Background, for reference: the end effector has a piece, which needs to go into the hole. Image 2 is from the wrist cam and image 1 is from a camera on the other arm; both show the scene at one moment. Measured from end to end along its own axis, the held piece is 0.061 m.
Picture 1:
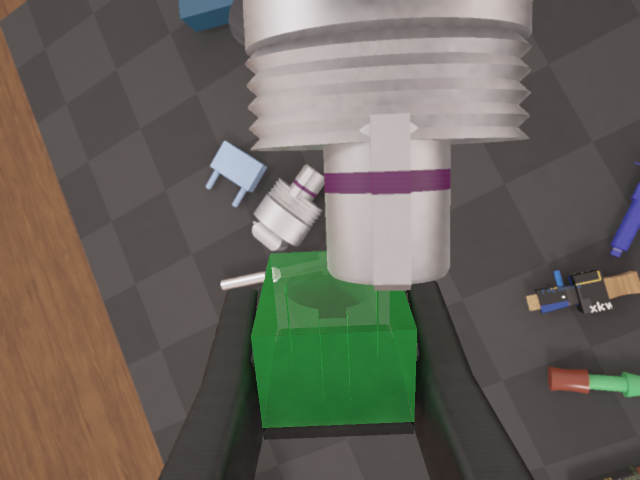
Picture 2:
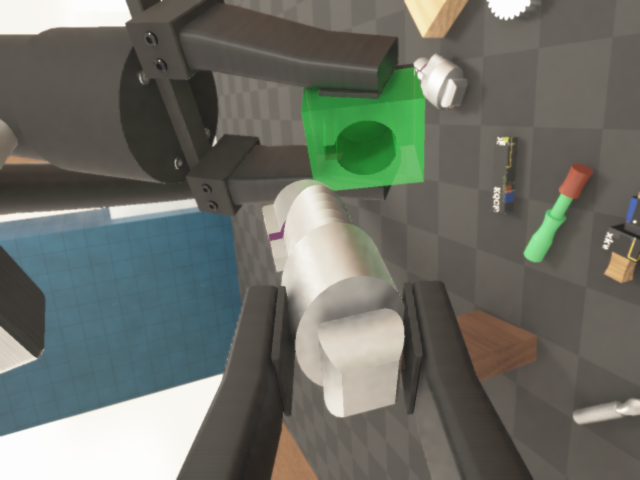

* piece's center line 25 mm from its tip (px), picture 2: [324, 263]

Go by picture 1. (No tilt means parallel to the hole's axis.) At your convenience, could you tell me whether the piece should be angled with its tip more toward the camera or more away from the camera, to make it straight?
Away
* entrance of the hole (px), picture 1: [331, 285]
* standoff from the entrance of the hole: 12.3 mm

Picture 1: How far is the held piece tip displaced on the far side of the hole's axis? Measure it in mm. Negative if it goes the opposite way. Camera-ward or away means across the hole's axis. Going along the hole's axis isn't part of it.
-18.8

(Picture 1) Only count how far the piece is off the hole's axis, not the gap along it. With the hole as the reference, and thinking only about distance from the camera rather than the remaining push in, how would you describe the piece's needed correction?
Further from the camera
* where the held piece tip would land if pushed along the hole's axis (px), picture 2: [305, 179]
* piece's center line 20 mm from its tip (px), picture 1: [385, 137]
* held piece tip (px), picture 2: [303, 204]
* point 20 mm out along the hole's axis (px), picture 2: [370, 190]
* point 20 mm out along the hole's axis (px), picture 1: [326, 189]
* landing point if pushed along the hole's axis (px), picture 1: [387, 339]
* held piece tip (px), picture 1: [387, 271]
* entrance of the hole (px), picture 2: [365, 149]

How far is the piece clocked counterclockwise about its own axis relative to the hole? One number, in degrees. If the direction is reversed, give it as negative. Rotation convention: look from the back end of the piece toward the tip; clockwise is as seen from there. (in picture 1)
-4

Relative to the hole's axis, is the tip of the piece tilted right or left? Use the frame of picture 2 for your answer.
left

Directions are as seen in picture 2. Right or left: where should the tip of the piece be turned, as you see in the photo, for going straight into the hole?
right

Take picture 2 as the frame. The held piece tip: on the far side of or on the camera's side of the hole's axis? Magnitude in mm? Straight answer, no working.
10.5 mm to the far side

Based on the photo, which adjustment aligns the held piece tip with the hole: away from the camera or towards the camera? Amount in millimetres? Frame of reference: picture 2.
10.5 mm towards
